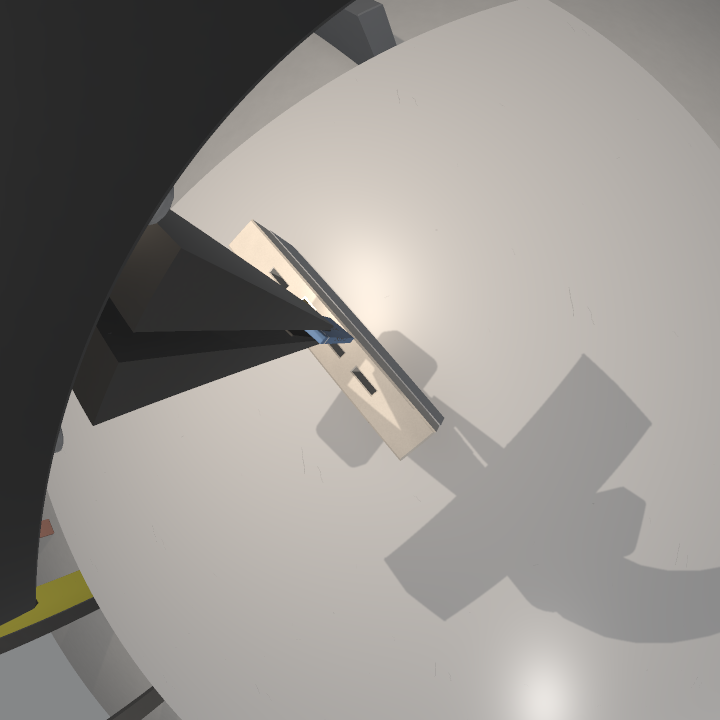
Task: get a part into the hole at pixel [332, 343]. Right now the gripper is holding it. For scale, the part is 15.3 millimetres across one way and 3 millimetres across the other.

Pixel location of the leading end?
x=340, y=330
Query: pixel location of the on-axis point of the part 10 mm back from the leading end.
x=335, y=329
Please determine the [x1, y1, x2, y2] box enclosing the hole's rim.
[321, 330, 344, 357]
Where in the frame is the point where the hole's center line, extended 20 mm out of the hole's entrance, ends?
x=316, y=339
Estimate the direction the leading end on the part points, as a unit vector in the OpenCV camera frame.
[0.17, -0.06, 0.98]
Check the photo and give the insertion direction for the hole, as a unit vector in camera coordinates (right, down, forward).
[0.29, 0.04, 0.96]
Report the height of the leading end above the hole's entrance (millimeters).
10
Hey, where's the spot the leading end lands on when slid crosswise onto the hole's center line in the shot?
x=325, y=341
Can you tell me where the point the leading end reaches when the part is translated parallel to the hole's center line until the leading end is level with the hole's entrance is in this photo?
x=346, y=332
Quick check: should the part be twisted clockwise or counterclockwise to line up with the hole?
clockwise
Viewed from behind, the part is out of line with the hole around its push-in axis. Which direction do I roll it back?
Clockwise
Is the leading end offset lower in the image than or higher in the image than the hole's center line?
Higher
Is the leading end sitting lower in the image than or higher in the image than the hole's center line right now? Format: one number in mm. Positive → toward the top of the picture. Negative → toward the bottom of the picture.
+7
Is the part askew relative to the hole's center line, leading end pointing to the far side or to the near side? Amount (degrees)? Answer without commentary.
9° to the far side
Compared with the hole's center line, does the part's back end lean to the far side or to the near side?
Near side
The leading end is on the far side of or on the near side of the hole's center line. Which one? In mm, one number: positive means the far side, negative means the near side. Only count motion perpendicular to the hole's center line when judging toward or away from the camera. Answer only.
-6
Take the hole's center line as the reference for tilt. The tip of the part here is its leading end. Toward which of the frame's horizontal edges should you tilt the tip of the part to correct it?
Toward the bottom edge
